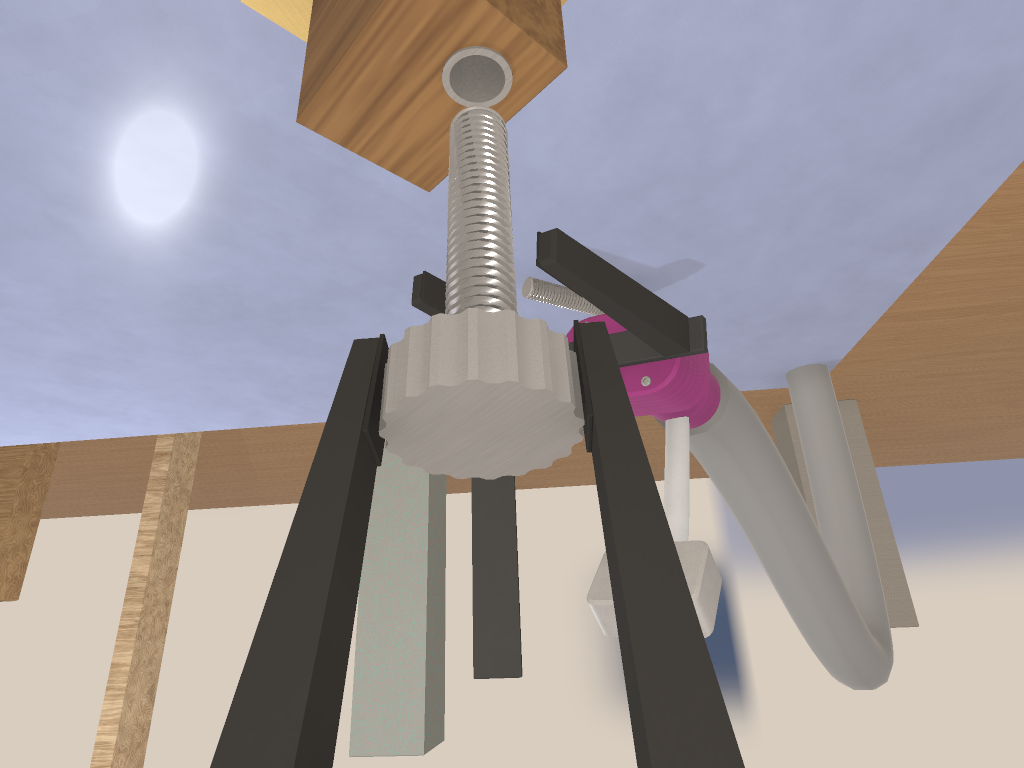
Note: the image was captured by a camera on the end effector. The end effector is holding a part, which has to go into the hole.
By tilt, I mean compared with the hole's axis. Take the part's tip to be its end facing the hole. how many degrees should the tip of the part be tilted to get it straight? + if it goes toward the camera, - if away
+10.6°
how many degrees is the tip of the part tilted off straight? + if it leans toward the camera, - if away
-10.6°
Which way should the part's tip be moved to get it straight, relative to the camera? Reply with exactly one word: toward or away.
toward
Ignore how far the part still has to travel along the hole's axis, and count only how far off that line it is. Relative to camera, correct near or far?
Far
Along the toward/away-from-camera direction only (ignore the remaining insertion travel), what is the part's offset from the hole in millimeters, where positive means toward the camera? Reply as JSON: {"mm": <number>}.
{"mm": 4.0}
